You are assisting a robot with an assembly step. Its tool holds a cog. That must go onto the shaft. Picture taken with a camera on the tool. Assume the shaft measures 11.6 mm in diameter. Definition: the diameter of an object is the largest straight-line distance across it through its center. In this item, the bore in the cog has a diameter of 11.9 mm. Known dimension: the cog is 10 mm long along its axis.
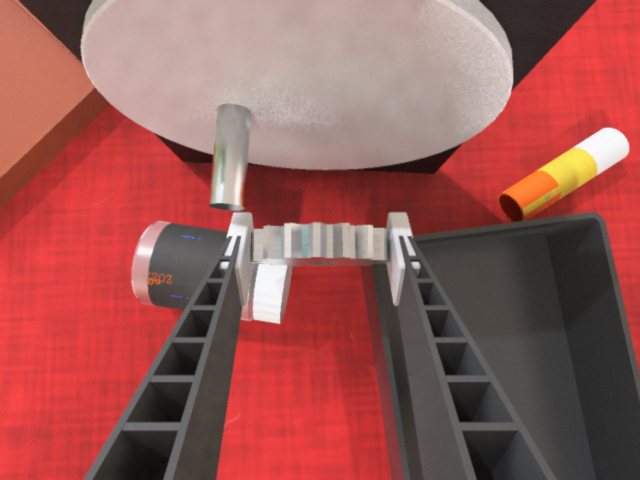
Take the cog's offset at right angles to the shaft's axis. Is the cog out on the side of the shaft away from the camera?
Yes
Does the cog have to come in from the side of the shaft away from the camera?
Yes
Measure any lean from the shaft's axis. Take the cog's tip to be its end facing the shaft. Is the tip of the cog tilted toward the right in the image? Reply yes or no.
no
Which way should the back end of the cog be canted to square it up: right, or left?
It should be canted left.
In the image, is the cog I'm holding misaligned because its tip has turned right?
No
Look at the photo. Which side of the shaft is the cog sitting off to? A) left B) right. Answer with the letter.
B
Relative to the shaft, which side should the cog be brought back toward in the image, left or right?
Left
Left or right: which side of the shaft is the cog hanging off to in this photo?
right
